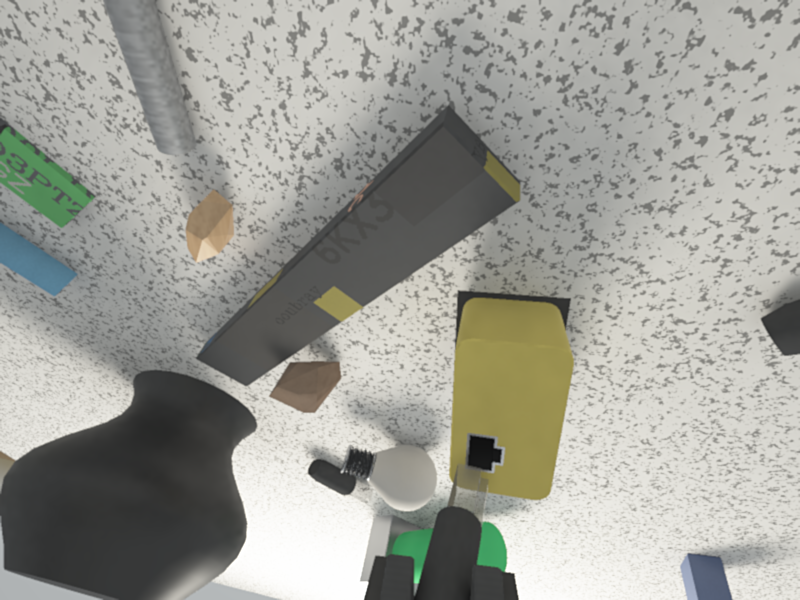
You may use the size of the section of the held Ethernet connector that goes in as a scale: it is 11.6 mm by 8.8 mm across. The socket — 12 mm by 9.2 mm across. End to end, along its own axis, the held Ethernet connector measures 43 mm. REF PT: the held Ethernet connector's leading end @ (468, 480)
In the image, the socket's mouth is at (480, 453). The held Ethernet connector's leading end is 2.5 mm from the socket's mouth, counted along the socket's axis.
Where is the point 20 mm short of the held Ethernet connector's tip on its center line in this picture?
(455, 542)
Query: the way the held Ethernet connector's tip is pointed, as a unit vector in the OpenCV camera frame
[0.31, -0.39, 0.87]
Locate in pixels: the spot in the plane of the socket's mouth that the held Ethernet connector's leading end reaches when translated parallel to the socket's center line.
(469, 474)
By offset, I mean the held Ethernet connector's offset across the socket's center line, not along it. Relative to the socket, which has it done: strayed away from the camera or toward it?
away
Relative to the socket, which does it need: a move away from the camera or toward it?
toward
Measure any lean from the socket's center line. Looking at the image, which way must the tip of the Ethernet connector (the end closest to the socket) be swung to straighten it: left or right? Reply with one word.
left
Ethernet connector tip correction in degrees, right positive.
-5
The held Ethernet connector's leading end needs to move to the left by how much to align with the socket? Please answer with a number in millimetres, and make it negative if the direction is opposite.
-3
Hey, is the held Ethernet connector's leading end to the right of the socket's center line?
No
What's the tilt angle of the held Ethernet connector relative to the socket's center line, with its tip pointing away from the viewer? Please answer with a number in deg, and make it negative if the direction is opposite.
0
